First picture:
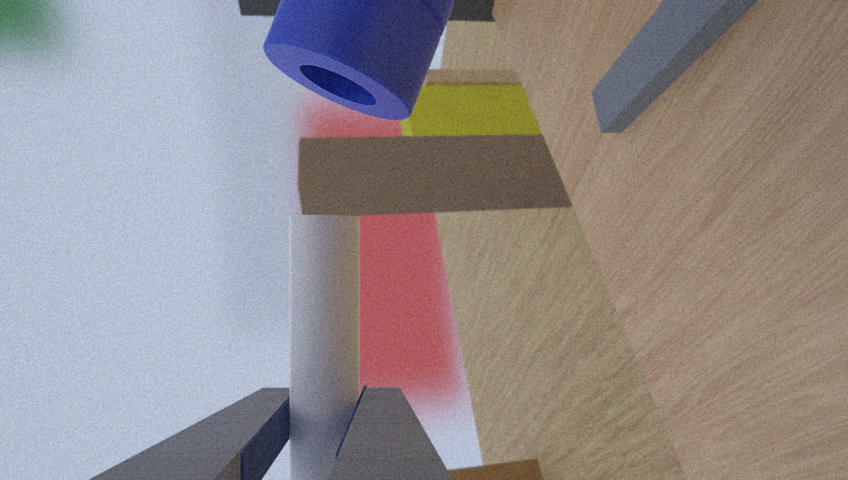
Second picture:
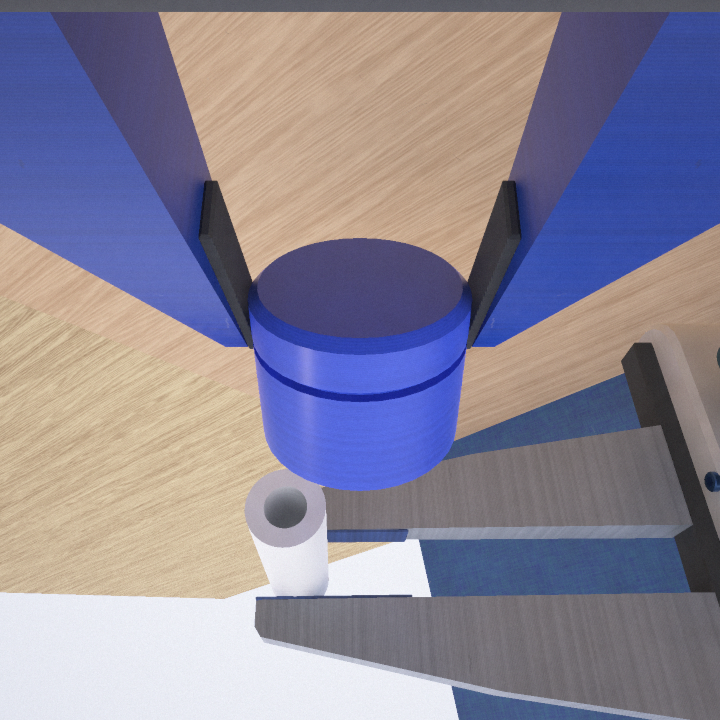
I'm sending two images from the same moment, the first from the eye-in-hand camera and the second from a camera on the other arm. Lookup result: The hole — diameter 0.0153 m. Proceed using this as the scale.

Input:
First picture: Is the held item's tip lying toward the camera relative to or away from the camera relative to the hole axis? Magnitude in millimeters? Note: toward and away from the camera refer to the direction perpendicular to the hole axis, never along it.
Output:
12.1 mm away
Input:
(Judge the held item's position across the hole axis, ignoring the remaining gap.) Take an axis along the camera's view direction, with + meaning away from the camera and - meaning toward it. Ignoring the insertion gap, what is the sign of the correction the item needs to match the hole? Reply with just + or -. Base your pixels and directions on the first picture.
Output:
-
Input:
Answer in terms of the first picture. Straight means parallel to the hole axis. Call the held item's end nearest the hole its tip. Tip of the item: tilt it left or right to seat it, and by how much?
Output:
Right by 20.8°
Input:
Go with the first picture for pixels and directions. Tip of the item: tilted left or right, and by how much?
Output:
Left by 20.8°
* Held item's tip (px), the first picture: (324, 216)
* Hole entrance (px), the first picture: (338, 86)
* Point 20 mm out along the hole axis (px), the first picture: (299, 184)
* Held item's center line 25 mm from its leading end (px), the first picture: (324, 332)
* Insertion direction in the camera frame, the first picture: [0.36, -0.93, 0.02]
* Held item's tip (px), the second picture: (285, 506)
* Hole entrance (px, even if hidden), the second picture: (359, 419)
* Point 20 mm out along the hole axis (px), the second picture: (359, 507)
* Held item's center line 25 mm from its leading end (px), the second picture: (293, 546)
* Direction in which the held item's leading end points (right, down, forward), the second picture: [0.03, -0.54, -0.84]
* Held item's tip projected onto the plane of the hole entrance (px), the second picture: (274, 405)
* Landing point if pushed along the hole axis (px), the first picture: (365, 113)
